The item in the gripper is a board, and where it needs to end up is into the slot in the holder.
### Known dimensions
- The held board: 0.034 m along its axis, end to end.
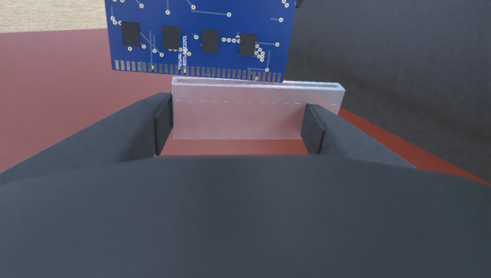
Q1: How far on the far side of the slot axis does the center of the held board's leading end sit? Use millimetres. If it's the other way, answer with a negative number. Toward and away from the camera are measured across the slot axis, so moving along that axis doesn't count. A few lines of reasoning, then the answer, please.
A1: Leading end at (200, 76), slot at (262, 83)
Gap along the axis ≈ 1.4 mm
Pushed straight in, it lands at (200, 79)
Its miss has a component of 3.0 px towards the camera
Scale that way ≈ 0.99 px/mm
Offset = 3.0 / 0.99 = 3.0 mm
=> -3.0
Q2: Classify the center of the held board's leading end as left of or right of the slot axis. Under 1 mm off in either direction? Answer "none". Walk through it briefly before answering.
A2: Leading end at (200, 76), slot at (262, 83)
Gap along the axis ≈ 1.4 mm
Pushed straight in, it lands at (200, 79)
Its miss has a component of 62.1 px left
Scale that way ≈ 2.5 px/mm
Offset = 62.1 / 2.5 = 24.8 mm
=> Left
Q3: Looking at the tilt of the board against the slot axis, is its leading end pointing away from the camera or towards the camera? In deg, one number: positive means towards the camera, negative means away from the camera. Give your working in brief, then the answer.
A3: If it were straight, the board would be seen about 67° from end-on
It's seen about 71° from end-on
Its tail end leans 71 - 67 = 4° away from the camera, so its leading end points towards the camera
=> 4
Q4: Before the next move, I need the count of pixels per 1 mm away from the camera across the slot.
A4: 1.0
